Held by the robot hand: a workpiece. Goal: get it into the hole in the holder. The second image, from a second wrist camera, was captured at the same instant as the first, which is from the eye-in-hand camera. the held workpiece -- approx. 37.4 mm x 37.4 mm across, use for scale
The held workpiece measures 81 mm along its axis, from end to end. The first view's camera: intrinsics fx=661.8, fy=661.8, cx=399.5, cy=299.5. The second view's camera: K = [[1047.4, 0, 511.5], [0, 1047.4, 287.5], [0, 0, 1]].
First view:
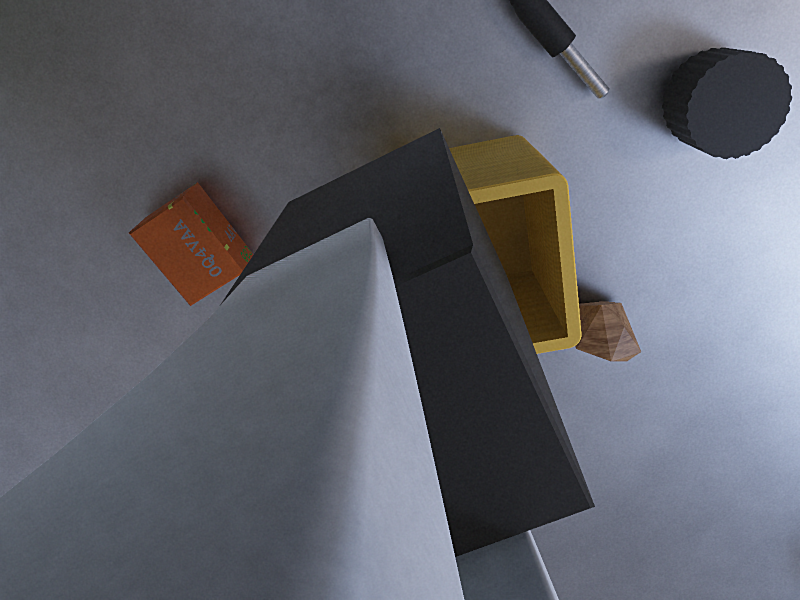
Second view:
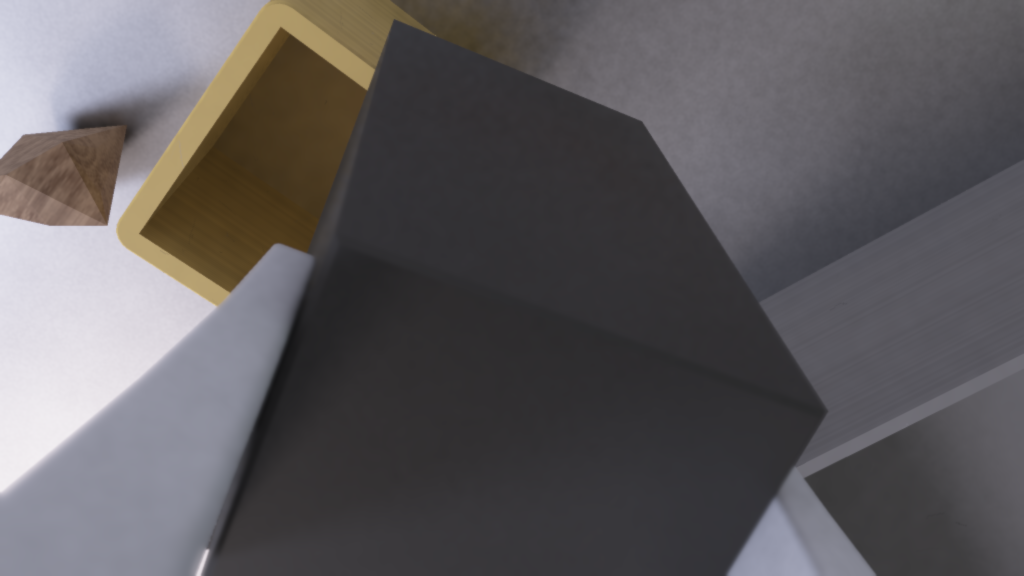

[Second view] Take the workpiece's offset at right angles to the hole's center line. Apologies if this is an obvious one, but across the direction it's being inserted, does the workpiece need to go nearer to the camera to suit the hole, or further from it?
further
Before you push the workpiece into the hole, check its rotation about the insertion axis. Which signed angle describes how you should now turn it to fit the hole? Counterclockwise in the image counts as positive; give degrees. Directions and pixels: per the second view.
-15°
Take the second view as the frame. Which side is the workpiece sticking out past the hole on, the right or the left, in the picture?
right
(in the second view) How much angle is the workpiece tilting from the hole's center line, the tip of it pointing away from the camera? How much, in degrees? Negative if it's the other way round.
1
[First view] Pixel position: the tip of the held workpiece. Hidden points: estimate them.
(399, 238)
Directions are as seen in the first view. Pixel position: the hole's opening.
(481, 281)
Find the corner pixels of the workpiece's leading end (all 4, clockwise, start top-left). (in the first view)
(291, 202), (438, 130), (503, 273), (365, 333)
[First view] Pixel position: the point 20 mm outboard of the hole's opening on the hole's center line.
(493, 317)
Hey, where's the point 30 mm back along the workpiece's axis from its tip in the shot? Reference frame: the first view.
(397, 287)
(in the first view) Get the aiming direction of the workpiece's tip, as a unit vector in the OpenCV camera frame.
[0.01, -0.39, 0.92]
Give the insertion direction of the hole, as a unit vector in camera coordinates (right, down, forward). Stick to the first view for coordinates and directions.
[-0.02, -0.41, 0.91]
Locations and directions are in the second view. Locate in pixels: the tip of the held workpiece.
(470, 189)
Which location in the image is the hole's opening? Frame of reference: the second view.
(319, 211)
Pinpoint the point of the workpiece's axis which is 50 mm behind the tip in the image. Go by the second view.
(479, 347)
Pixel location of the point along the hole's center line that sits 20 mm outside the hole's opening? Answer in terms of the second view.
(296, 264)
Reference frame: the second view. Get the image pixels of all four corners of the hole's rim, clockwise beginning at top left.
(280, 26), (502, 189), (352, 372), (138, 233)
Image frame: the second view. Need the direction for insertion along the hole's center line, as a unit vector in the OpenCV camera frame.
[-0.02, -0.41, 0.91]
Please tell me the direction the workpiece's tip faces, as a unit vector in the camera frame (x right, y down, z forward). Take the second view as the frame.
[-0.05, -0.41, 0.91]
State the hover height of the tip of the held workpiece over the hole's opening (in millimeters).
2.2 mm
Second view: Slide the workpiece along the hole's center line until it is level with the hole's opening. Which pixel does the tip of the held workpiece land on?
(470, 184)
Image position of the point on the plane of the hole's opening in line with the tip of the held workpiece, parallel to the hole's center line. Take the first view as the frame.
(399, 235)
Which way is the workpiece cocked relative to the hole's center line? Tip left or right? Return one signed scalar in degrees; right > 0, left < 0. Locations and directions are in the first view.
1
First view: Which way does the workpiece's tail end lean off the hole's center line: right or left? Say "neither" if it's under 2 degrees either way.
neither
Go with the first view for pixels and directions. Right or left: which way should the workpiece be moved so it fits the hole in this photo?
right
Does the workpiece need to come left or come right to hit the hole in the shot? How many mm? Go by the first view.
Right, 16.7 mm
